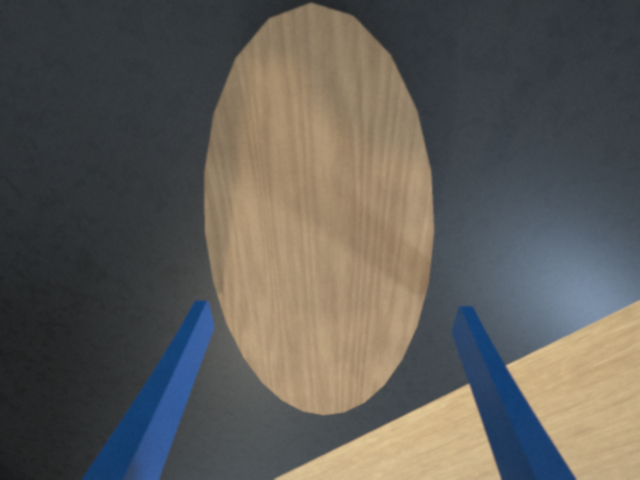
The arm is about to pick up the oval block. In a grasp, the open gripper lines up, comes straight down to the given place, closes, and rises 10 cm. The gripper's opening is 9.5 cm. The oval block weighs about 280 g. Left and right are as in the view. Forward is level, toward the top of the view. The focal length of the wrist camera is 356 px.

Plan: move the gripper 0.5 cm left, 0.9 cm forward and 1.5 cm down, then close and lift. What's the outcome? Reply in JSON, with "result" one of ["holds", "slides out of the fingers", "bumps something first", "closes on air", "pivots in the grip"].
{"result": "holds"}

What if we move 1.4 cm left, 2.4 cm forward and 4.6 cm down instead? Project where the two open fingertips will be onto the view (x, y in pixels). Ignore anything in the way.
(202, 204) and (406, 207)

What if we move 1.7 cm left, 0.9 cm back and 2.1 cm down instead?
(191, 294) and (399, 298)

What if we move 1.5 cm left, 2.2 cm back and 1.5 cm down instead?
(197, 323) and (403, 327)
